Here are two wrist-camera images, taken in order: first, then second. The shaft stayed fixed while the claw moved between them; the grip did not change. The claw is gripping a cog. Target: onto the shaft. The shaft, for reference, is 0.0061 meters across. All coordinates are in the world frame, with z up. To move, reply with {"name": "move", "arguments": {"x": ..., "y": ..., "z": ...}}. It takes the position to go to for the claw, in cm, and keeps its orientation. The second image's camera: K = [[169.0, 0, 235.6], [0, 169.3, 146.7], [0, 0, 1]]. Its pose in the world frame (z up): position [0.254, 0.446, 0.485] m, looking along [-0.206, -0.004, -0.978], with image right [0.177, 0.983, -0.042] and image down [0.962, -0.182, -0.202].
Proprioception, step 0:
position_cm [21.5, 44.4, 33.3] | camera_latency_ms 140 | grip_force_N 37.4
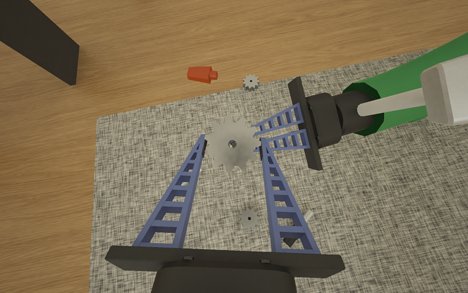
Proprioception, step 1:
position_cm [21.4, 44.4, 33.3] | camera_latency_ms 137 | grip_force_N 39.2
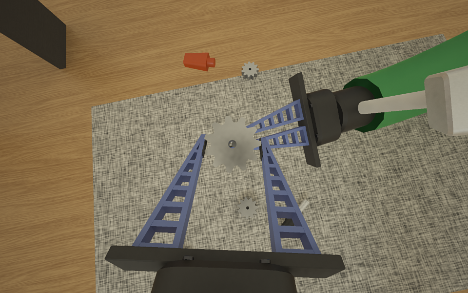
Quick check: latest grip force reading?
39.2 N
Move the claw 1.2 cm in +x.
{"name": "move", "arguments": {"x": 22.6, "y": 44.4, "z": 33.3}}
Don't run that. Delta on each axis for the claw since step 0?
[-0.1, 0.0, 0.0]
